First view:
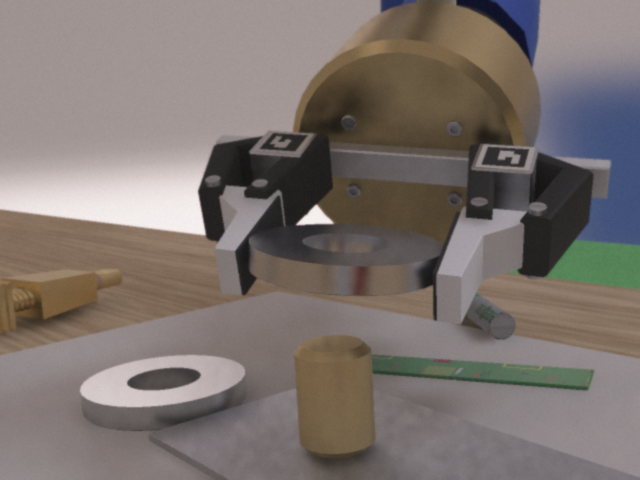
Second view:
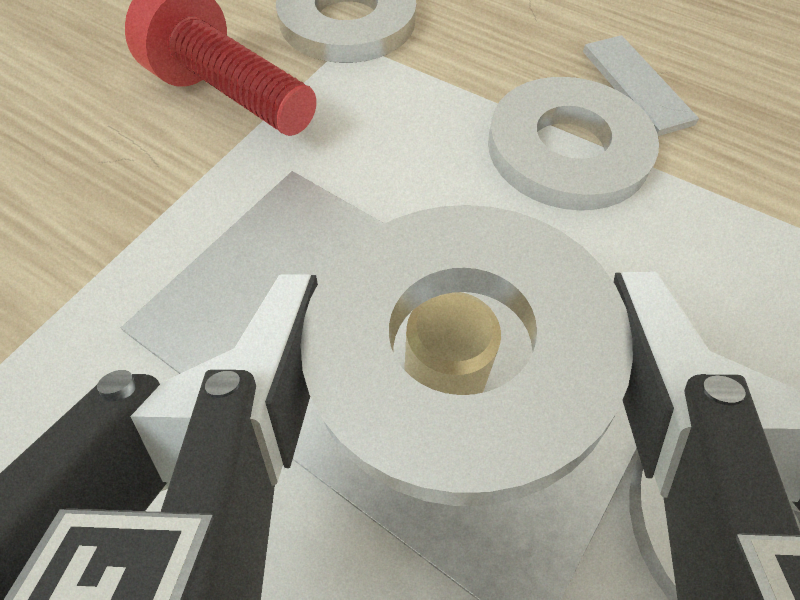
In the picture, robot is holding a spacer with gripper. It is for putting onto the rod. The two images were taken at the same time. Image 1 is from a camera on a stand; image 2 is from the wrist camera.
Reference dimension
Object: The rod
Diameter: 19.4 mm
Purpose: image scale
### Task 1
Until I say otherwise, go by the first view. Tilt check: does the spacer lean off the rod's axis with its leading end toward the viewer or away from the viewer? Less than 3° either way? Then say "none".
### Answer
away
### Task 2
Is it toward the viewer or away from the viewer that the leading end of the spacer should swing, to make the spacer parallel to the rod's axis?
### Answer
toward
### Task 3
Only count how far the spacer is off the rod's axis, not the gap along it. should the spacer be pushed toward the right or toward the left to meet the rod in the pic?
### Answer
toward the left
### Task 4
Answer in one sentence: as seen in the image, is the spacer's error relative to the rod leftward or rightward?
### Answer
Its error is rightward.
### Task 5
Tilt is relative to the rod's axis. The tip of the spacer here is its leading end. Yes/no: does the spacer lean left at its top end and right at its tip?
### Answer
no
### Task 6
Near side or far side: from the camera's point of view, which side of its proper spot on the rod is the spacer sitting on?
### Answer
Far side
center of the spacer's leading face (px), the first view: (345, 269)
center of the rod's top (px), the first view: (332, 343)
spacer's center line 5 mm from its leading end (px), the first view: (346, 250)
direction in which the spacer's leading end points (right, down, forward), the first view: [-0.03, 0.98, 0.21]
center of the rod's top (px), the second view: (454, 326)
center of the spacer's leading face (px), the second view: (461, 349)
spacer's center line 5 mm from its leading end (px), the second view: (461, 334)
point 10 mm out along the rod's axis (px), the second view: (459, 301)
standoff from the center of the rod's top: 1.6 cm
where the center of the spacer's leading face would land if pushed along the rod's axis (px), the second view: (452, 387)
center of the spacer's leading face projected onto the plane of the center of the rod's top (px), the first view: (348, 329)
